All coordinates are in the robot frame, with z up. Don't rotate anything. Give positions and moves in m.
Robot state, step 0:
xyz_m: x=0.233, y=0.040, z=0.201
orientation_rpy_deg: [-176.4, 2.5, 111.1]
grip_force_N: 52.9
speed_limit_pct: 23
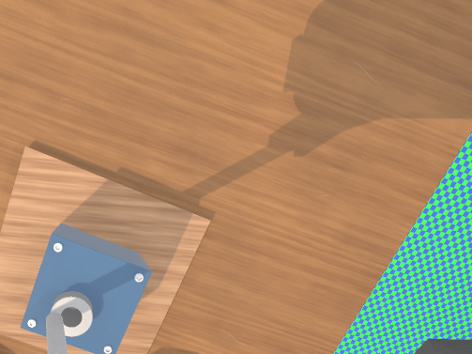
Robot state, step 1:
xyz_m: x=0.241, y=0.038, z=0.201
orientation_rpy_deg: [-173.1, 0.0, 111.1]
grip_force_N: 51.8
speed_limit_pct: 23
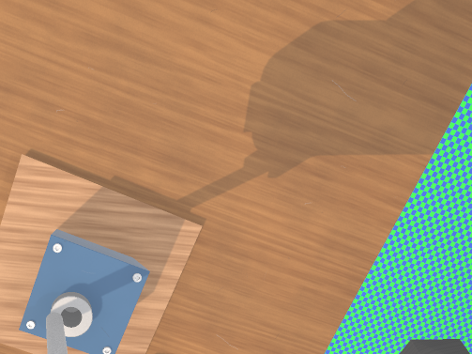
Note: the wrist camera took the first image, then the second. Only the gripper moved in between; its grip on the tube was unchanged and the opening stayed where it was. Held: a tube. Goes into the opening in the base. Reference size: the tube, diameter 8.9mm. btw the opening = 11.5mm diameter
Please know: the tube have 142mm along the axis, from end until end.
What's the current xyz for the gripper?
x=0.241, y=0.038, z=0.201

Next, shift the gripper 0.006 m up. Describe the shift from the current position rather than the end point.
x=0.000, y=0.000, z=0.006
